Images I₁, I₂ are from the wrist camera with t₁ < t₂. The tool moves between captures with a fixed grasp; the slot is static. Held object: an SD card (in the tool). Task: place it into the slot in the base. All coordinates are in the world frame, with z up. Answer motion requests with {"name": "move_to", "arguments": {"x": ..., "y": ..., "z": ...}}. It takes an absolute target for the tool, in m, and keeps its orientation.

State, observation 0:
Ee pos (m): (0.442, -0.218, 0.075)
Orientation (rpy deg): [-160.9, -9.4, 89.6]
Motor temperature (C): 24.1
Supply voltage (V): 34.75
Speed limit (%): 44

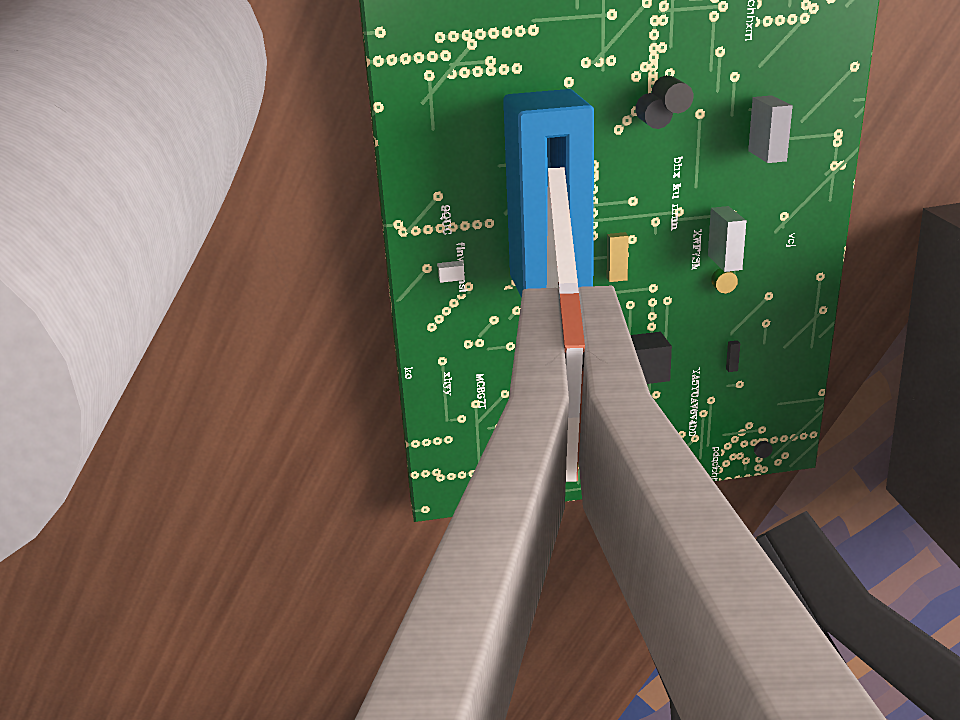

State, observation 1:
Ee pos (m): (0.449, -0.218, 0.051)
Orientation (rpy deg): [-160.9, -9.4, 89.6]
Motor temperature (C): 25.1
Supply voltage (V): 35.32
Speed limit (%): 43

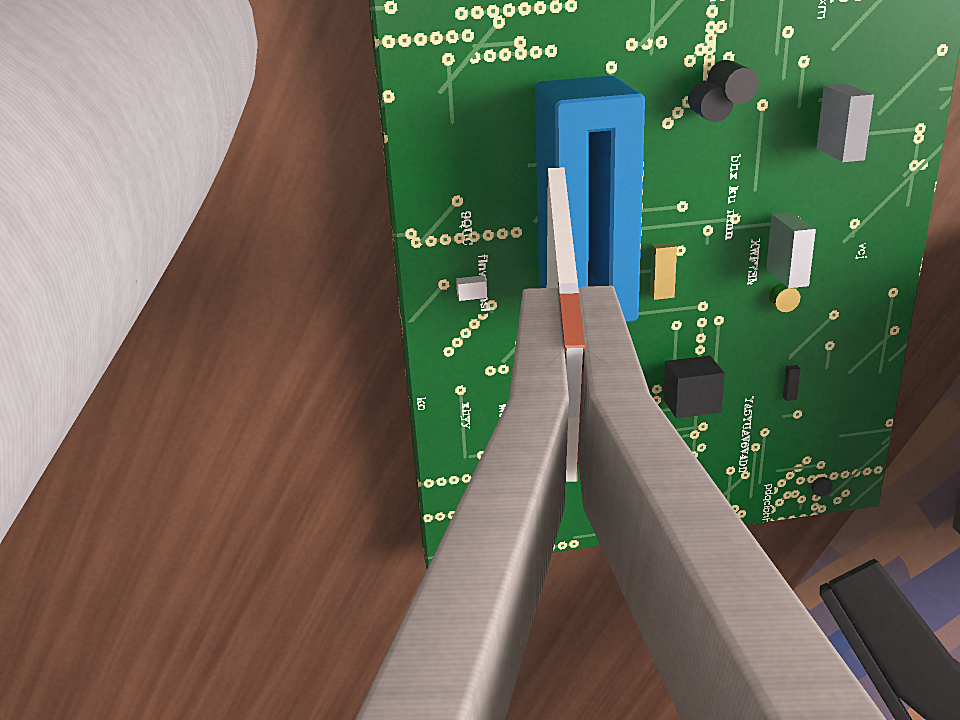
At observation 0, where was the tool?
(0.442, -0.218, 0.075)

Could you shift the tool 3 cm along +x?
{"name": "move_to", "arguments": {"x": 0.479, "y": -0.218, "z": 0.051}}
